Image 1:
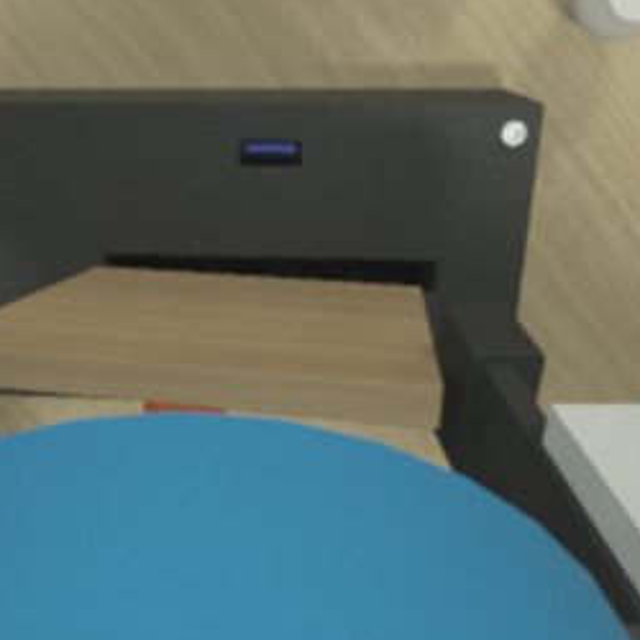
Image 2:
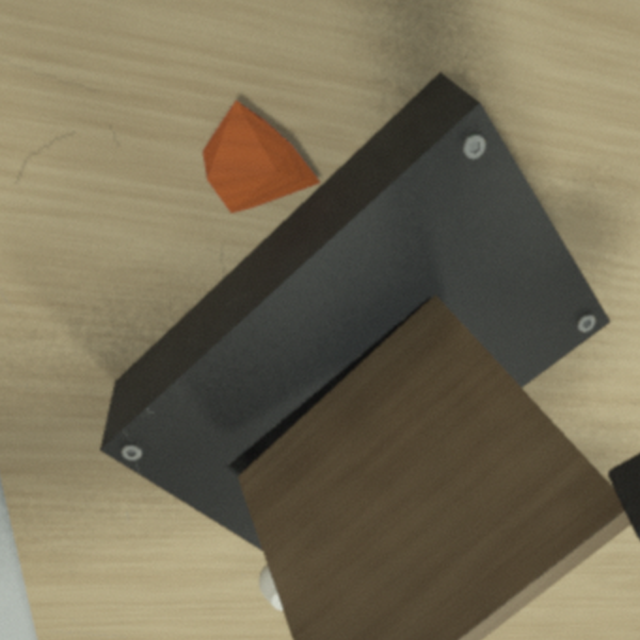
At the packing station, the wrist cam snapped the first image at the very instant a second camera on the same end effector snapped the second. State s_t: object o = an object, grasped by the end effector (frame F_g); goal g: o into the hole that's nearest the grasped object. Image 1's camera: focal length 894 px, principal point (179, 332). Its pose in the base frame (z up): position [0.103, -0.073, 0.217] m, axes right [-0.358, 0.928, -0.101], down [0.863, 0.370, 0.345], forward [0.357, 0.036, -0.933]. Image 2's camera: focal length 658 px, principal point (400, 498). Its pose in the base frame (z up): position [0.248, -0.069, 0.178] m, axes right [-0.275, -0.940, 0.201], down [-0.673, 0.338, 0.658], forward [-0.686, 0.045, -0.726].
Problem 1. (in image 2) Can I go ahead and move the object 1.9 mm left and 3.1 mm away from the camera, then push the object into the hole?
No. Tilt the object's tail end 10° left and 3° toward the camera, pivoting on its leading end. Then make that move, and push it straight in.
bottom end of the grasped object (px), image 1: (251, 289)
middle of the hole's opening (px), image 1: (267, 275)
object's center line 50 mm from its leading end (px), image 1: (204, 339)
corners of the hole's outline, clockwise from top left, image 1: (104, 256), (436, 262), (433, 294), (105, 287)
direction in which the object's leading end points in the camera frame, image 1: [0.22, -0.20, 0.95]
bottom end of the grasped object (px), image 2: (338, 394)
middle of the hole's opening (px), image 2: (331, 396)
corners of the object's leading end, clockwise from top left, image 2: (237, 476), (435, 294), (446, 307), (251, 485)
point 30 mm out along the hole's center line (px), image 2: (348, 468)
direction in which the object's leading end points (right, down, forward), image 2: [-0.38, -0.65, 0.66]
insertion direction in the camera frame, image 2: [-0.20, -0.66, 0.73]
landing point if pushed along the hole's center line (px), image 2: (336, 385)
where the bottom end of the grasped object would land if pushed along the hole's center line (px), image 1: (251, 282)
